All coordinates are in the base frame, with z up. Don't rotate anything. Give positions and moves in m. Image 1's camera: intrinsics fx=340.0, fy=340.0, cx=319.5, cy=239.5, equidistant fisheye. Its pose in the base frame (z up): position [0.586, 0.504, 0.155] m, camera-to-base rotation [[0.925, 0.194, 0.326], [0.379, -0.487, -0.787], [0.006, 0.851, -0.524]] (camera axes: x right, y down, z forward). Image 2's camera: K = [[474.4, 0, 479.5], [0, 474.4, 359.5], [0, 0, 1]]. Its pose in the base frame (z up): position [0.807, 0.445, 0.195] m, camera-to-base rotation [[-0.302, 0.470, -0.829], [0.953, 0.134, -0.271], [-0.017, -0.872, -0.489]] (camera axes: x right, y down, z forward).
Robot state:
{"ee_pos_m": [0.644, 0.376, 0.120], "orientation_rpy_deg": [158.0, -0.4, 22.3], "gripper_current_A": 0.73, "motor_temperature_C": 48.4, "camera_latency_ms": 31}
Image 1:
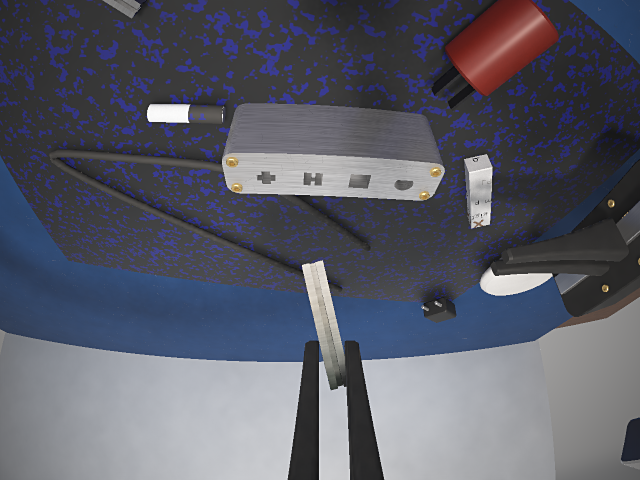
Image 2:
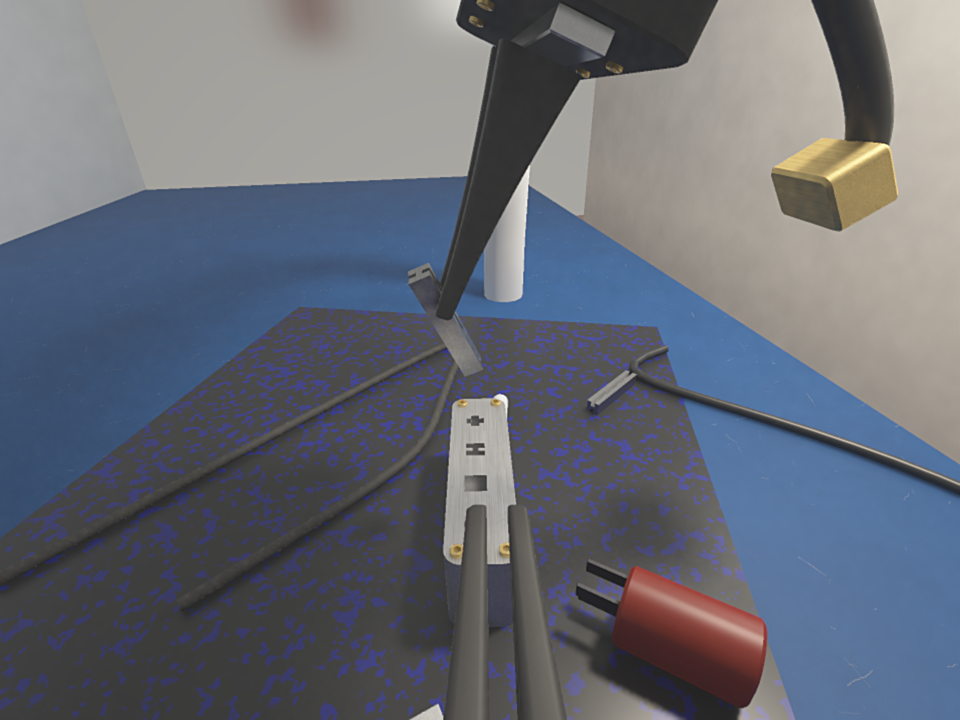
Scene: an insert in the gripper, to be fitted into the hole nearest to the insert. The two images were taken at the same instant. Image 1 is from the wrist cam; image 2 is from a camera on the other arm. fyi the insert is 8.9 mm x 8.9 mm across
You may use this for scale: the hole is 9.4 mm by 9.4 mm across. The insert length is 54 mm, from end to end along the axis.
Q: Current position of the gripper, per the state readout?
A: [0.644, 0.376, 0.120]
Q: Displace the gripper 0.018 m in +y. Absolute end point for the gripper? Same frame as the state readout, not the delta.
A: [0.644, 0.394, 0.120]
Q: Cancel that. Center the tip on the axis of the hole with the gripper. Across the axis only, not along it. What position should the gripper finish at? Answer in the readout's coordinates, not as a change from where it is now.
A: [0.644, 0.376, 0.120]
